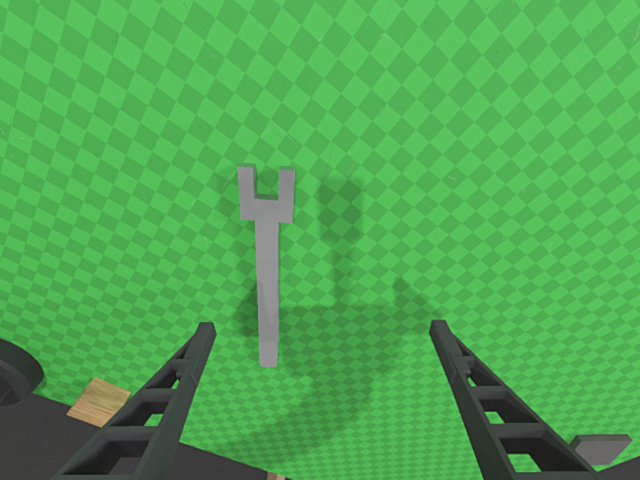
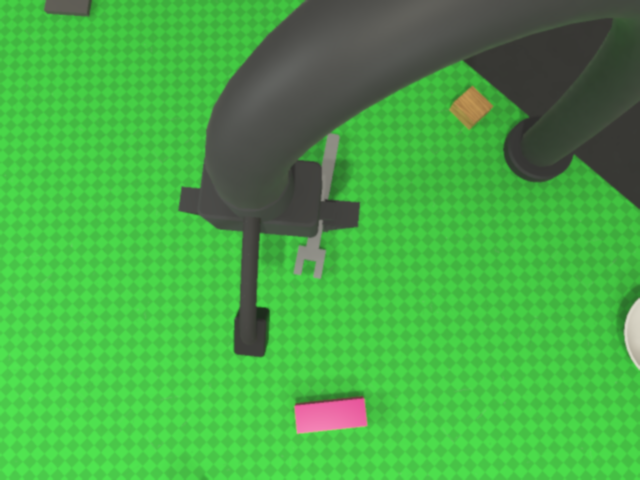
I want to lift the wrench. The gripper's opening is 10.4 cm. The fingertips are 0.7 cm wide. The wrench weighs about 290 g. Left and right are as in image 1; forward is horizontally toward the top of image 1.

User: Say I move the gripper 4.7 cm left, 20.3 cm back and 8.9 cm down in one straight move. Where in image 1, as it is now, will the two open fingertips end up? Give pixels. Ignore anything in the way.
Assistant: [229, 398] and [325, 397]

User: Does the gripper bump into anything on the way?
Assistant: No

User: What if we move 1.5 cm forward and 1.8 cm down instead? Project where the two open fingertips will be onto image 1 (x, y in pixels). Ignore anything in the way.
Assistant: [220, 281] and [423, 279]

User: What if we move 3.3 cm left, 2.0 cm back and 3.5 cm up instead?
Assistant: [120, 425] and [368, 423]

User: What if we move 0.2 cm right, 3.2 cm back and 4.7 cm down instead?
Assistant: [247, 308] and [401, 307]

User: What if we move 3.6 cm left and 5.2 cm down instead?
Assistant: [183, 265] and [346, 263]

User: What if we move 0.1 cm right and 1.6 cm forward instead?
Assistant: [211, 304] and [437, 302]

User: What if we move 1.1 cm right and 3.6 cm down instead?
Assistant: [253, 281] and [429, 279]

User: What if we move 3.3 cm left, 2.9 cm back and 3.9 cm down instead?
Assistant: [189, 313] and [350, 312]

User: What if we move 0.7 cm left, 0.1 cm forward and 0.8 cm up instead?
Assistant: [194, 340] and [420, 338]
